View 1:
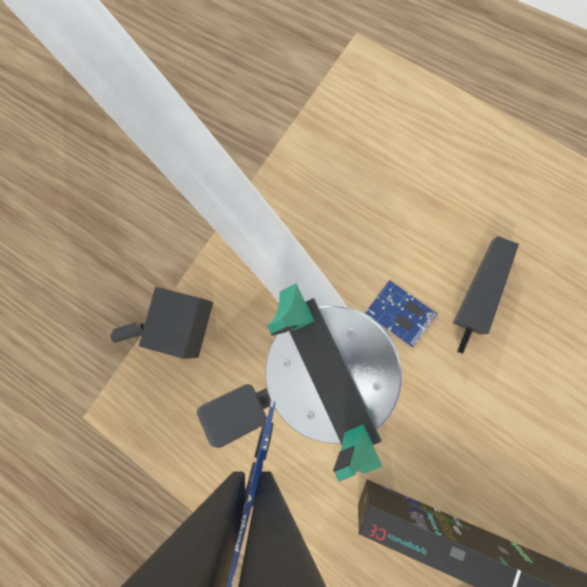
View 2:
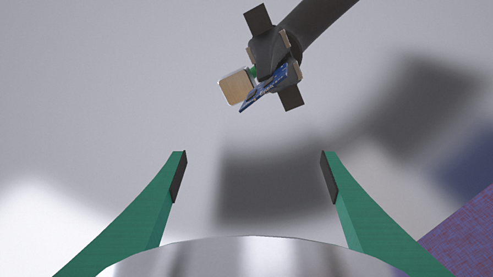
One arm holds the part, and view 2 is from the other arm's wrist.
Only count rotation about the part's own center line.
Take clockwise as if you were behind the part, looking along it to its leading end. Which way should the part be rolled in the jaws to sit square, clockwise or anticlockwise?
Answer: Anticlockwise
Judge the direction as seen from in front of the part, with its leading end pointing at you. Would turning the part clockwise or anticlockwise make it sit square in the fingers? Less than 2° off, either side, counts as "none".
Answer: Clockwise
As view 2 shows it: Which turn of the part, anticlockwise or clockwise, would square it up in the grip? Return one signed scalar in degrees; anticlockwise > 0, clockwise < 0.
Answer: -14
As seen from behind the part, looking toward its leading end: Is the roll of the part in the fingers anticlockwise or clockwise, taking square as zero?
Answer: Clockwise
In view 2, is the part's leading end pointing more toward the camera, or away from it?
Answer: Toward
